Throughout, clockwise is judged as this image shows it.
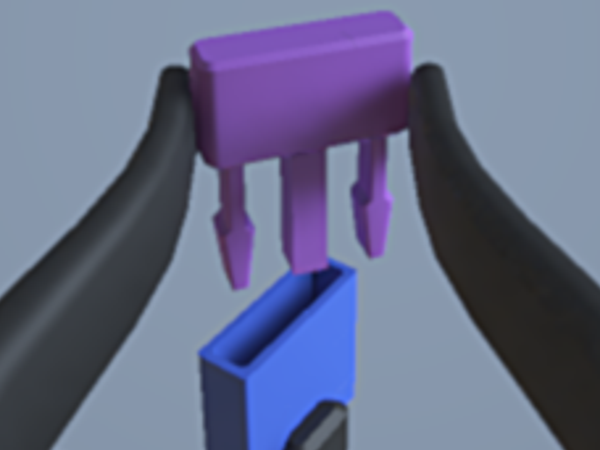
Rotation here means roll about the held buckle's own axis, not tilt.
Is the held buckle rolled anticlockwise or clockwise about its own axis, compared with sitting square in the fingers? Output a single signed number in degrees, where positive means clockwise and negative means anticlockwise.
-19

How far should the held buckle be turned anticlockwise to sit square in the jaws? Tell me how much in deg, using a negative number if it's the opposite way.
-19
